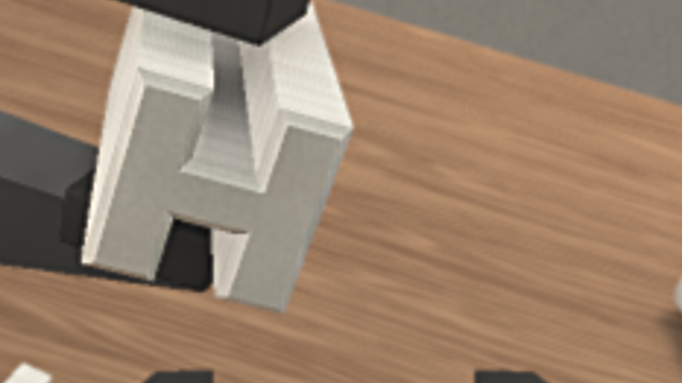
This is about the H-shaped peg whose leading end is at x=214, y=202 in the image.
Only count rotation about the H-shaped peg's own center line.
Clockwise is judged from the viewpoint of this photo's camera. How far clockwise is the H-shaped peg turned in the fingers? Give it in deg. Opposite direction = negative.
5.1
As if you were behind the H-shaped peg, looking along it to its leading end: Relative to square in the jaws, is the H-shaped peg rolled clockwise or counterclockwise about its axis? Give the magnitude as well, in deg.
Counterclockwise, 5.1 deg
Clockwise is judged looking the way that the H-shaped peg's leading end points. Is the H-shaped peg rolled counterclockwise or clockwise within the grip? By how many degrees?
Counterclockwise, 5.1 deg
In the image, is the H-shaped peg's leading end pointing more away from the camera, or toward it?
Toward
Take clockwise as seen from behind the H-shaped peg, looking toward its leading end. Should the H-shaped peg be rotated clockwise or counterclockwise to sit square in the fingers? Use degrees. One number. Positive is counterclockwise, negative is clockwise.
-5.1
